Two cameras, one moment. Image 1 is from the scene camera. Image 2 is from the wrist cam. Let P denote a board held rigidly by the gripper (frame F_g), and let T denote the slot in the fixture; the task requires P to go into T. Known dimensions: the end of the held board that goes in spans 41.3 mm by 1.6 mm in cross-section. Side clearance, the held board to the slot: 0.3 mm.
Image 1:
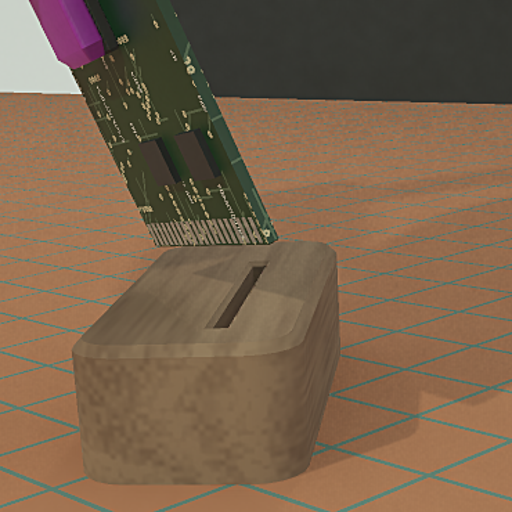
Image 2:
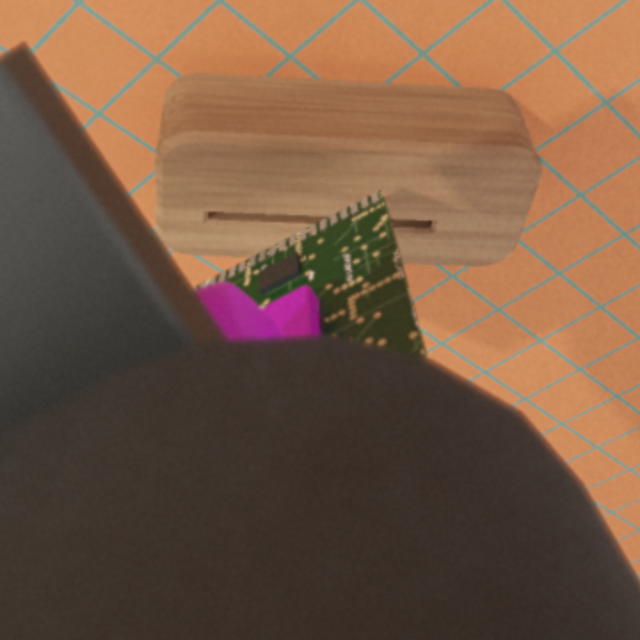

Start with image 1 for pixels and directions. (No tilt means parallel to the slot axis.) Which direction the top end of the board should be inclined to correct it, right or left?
It should be inclined to the right.

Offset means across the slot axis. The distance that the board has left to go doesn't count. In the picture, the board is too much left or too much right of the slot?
Too much left

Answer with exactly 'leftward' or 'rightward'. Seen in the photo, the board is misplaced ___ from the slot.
leftward

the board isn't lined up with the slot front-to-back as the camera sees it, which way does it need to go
back, away from the camera

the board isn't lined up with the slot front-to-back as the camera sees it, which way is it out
forward, toward the camera
